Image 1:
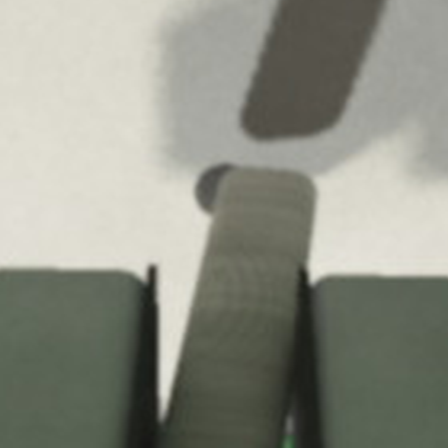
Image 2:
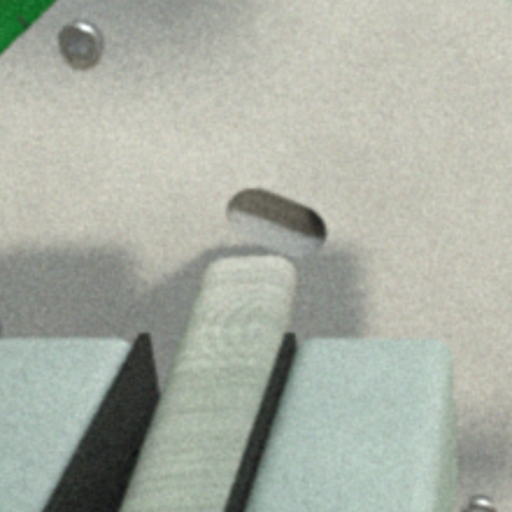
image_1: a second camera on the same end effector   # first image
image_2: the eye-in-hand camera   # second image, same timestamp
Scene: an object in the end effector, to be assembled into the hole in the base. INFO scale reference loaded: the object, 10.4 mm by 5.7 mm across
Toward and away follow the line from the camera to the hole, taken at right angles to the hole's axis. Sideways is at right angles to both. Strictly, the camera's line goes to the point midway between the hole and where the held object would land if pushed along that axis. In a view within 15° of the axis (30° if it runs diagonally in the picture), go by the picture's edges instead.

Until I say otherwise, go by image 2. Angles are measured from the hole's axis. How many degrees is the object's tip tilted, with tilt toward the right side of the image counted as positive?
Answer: -4°
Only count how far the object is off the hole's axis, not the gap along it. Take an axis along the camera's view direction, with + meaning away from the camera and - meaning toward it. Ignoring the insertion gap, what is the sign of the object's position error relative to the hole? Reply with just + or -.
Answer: +
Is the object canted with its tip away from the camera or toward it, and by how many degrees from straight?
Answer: Tip away from the camera, 8°
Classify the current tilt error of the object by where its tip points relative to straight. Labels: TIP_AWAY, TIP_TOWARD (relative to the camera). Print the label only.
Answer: TIP_AWAY
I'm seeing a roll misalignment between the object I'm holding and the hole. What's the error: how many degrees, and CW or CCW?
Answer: 26° CCW
